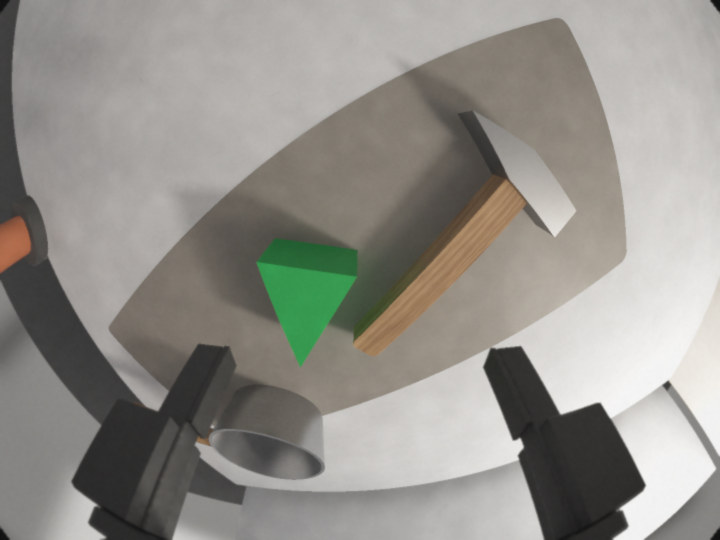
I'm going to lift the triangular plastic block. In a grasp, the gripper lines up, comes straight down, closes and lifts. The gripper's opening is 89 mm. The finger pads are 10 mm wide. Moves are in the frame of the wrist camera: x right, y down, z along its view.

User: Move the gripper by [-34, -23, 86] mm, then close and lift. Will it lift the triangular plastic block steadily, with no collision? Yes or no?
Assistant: Yes

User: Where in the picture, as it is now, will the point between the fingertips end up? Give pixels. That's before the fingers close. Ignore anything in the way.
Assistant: [306, 282]

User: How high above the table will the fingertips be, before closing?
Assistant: 19 mm

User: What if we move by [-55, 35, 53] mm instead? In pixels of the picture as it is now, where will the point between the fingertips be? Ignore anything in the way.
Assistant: [262, 385]

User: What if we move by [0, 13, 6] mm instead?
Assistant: [359, 390]
